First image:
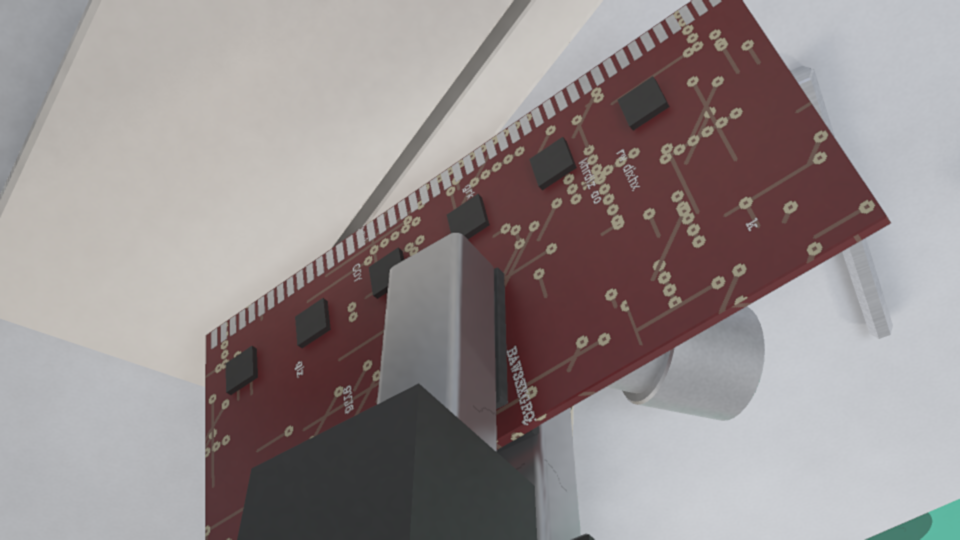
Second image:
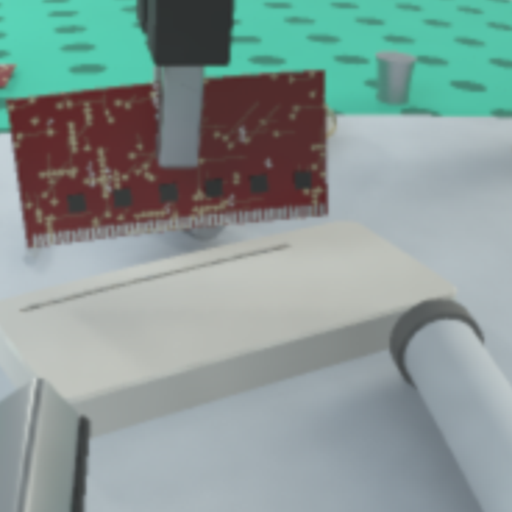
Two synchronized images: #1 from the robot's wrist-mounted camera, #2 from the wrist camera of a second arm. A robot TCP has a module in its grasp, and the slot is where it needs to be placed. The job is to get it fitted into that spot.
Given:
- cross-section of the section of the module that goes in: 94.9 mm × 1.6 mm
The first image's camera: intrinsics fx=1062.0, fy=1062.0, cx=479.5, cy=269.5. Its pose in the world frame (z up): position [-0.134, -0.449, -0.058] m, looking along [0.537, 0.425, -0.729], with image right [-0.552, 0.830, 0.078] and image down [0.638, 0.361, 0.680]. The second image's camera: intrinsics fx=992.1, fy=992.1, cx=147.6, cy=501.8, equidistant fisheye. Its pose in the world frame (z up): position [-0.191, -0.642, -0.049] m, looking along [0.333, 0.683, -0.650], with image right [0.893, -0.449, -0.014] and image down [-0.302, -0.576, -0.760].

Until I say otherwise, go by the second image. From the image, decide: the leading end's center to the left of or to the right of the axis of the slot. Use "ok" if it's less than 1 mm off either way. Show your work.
Leading end at (179, 229), slot at (162, 274)
Gap along the axis ≈ 14.2 mm
Pushed straight in, it lands at (179, 269)
Its miss has a component of 16.2 px to the right
Scale that way ≈ 3.16 px/mm
Offset = 16.2 / 3.16 = 5.1 mm
So: right
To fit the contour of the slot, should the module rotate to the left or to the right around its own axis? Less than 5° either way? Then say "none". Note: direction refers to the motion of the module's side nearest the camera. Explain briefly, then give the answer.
Across its leading end, its midline runs from (34, 246) to (319, 215)
Matched to the slot, that would run from (44, 264) to (299, 201)
So it's rolled about 20° to the left
So: right
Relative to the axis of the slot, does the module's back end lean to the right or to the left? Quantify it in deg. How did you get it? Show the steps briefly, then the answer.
Leading end at (179, 229)
10 mm back along its center line: (176, 199)
If it were straight, that would be at (179, 200)
The difference has a component of 2.3 px to the left
At about 3.27 px/mm, that's 2.3 / 3.27 = 0.7 mm
Its back end leans asin(0.7 / 10) = 4° that way, so its leading end points to the right
So: 4° left
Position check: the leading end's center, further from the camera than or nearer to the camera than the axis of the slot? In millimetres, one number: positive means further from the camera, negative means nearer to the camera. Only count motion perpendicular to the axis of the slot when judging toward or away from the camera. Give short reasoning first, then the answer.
The second image: leading end at (179, 229), slot at (162, 274)
The first image: leading end at (443, 175), slot at (457, 89)
Let g be the gap along the axis, d the offset away from the second image's camera, and s the offset to the right in the second image
s ≈ 5.1 mm
In the second image it looks 14.1 mm out along the axis: 0.89 g + 0.46 d = 14.1
In the first image it looks 12.0 mm out along the axis: 0.55 g + 0.76 d + 0.34 s = 12.0
Solving: g = 14.2 mm, d = 3.3 mm
So: 3.3
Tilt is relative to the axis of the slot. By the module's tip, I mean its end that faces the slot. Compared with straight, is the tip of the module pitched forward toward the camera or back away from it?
The tip is pitched forward toward the camera.
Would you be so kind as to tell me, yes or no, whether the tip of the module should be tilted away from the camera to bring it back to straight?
Yes
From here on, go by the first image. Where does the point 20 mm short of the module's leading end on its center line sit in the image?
(467, 271)
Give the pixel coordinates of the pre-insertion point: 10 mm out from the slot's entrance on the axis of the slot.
(462, 127)
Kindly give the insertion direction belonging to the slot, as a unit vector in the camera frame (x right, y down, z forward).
[-0.08, -0.68, 0.73]
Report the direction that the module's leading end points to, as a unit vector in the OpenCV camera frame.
[-0.18, -0.70, 0.69]
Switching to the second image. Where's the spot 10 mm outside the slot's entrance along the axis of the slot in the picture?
(162, 245)
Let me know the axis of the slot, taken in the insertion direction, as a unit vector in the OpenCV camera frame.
[0.01, 0.76, 0.65]
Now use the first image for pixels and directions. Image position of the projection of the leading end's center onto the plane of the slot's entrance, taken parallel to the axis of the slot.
(439, 118)
